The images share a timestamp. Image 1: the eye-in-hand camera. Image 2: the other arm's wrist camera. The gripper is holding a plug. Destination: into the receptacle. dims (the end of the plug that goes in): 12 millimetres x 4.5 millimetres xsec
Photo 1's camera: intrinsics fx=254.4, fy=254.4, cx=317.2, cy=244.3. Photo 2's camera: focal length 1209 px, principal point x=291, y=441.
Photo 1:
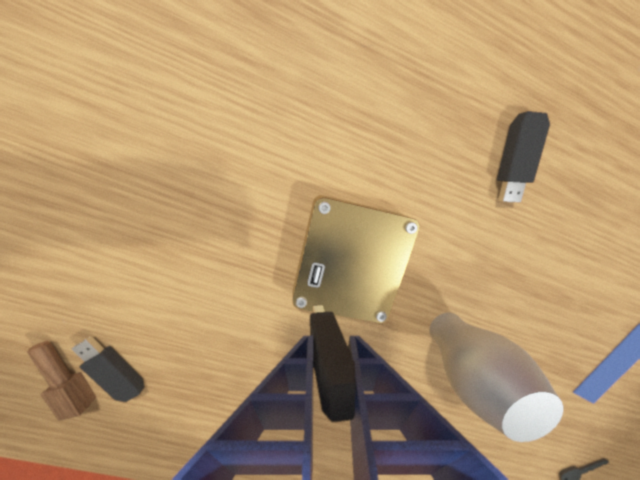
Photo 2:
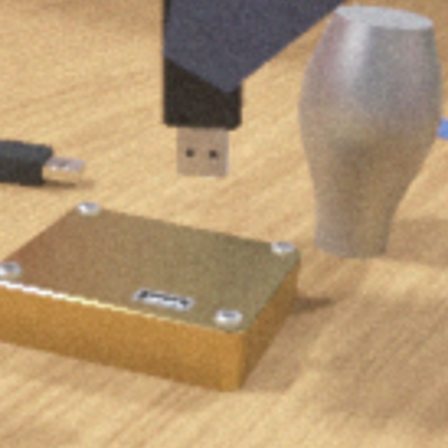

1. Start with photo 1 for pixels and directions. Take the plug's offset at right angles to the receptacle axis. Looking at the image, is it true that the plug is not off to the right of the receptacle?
Yes
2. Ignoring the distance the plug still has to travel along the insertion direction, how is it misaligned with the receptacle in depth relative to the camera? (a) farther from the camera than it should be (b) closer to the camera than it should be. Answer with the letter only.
a
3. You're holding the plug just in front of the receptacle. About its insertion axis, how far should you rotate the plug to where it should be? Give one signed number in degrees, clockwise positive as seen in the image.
+14°
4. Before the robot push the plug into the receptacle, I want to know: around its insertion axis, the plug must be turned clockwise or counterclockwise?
Clockwise
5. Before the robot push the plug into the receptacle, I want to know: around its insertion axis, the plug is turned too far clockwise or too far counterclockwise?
Too far counterclockwise
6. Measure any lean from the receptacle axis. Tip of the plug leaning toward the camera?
No
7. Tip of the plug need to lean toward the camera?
Yes
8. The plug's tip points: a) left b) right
a
